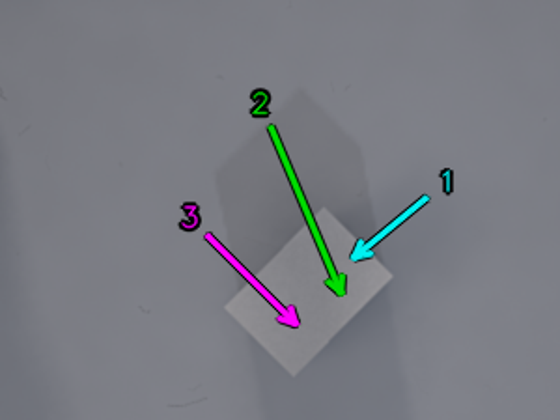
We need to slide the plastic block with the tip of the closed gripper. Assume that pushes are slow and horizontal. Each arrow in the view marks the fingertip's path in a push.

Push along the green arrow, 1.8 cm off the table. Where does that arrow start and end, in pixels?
From (271, 127) to (340, 292)

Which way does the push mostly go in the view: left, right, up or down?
down

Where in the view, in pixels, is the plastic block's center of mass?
(311, 292)

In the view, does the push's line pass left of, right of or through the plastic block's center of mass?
Right of it

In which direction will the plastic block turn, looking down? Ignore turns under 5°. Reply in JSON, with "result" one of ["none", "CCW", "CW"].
{"result": "CW"}
